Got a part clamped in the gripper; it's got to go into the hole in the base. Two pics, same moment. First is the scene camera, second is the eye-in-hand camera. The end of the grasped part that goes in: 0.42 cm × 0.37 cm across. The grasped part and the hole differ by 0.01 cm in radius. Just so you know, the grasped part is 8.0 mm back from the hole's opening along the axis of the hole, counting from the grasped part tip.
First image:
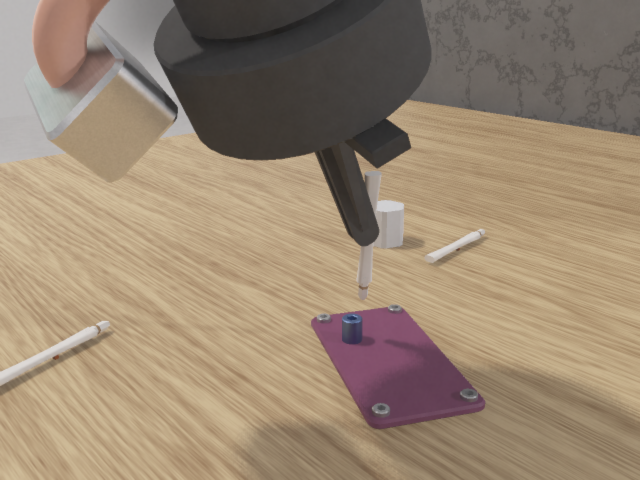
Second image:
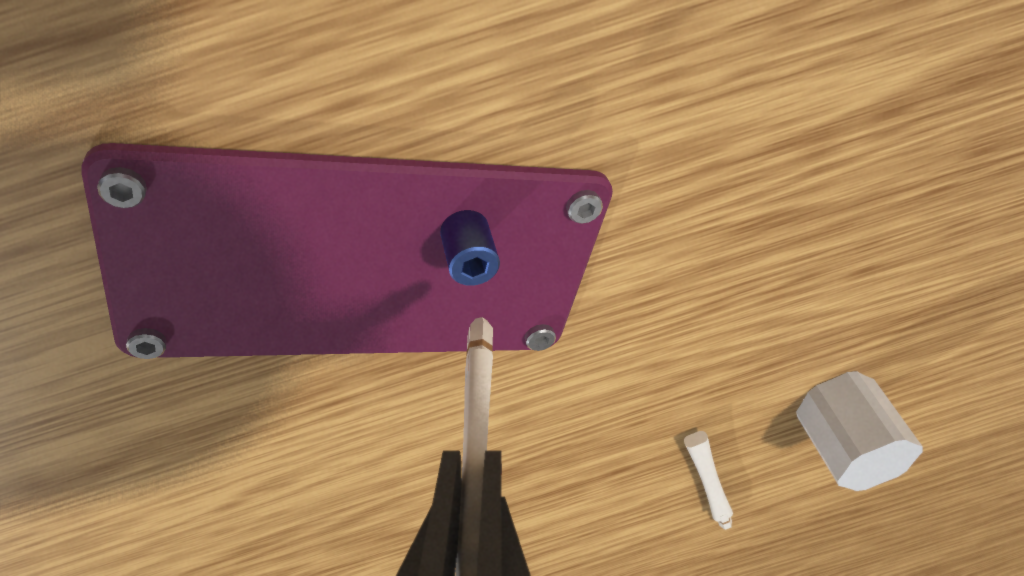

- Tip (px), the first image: [362, 298]
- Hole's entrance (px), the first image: [352, 317]
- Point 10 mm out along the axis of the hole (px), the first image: [352, 295]
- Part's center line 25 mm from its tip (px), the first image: [366, 248]
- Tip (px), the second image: [480, 321]
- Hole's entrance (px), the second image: [475, 268]
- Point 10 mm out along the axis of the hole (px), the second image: [486, 310]
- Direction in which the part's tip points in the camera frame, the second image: [0.00, -0.65, 0.76]
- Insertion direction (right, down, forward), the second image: [-0.22, -0.68, 0.70]
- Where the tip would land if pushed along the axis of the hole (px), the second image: [471, 288]
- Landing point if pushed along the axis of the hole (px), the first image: [362, 315]
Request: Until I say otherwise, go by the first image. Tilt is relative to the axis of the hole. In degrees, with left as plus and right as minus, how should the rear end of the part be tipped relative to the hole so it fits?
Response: +3.1°
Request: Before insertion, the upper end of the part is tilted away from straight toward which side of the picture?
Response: Right
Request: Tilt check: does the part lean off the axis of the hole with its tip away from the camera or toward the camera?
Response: Away
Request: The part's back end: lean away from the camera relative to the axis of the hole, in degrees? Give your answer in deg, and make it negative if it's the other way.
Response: -12.7
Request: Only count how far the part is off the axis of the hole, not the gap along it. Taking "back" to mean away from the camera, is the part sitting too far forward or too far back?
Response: too far back
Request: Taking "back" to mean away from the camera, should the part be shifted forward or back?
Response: forward
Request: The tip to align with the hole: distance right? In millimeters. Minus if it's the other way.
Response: -4.3
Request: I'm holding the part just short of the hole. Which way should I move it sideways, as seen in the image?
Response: Left.
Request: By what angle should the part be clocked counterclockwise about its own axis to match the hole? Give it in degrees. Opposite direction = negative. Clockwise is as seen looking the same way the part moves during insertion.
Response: 2.4
